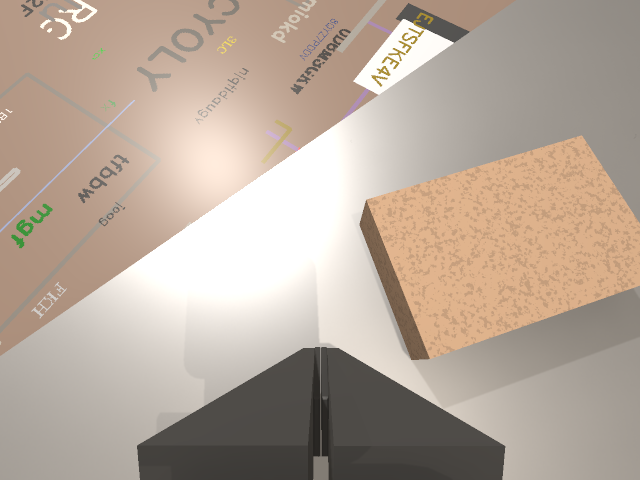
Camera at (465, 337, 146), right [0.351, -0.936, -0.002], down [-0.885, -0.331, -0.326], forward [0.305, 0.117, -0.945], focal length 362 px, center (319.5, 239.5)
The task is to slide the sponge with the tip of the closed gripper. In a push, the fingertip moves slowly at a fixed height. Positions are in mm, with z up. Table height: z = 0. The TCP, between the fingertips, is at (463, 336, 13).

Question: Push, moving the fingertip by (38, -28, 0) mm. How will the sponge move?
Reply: It slides along with almost no turn.

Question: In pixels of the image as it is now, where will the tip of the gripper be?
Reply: (427, 296)
